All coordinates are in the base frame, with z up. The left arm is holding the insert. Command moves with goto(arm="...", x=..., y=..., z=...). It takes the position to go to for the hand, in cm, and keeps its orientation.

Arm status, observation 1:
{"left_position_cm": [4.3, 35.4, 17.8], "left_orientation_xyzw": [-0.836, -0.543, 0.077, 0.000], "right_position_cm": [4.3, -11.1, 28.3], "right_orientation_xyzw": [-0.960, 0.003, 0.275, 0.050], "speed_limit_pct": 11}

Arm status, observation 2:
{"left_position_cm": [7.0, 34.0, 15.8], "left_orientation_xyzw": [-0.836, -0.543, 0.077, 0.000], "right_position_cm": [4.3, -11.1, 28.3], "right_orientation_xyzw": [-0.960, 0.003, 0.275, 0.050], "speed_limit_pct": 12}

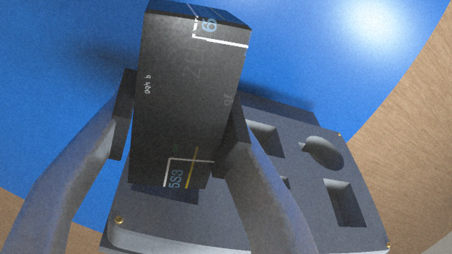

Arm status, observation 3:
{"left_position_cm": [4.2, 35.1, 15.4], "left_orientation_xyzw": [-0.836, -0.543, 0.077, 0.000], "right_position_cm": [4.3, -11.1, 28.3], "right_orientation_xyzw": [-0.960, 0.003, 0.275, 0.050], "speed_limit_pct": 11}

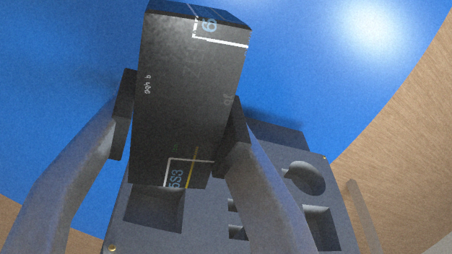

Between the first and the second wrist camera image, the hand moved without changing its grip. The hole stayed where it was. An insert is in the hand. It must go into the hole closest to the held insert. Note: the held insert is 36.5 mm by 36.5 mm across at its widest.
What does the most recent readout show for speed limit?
11%
